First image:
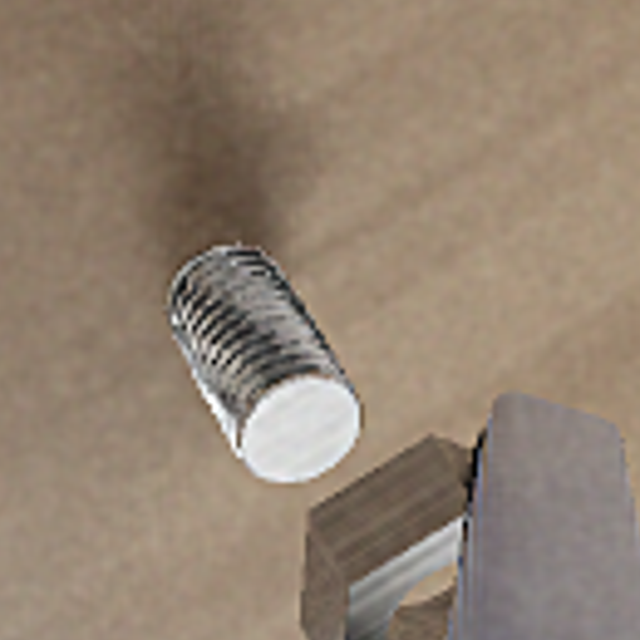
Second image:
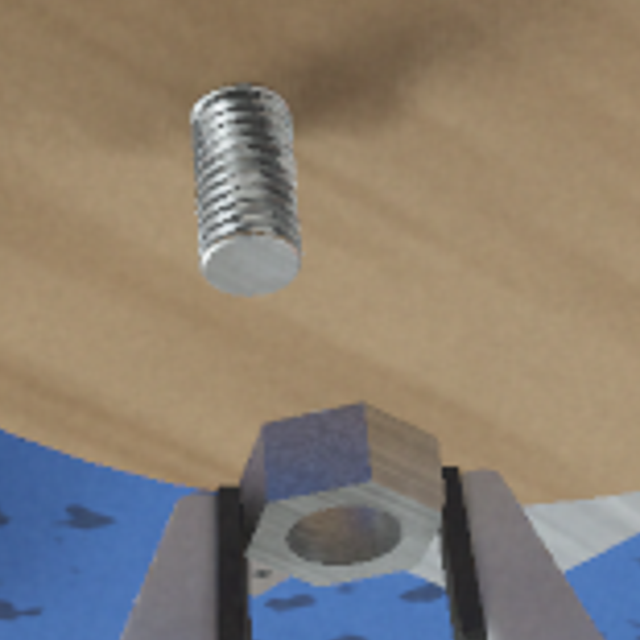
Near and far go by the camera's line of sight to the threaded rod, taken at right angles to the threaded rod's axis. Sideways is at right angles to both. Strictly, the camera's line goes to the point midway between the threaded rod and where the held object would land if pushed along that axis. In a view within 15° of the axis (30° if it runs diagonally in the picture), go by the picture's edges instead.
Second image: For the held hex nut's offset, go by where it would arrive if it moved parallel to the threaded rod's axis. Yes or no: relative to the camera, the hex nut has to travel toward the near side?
No

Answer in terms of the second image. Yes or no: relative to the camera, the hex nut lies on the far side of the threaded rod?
No

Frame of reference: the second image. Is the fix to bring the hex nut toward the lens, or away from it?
Away from the lens, 1.1 mm.

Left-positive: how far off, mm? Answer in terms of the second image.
-4.0 mm

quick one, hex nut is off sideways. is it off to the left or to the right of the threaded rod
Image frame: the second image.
to the right

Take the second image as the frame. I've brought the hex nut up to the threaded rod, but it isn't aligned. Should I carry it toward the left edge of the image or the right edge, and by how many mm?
The left edge, 4.0 mm
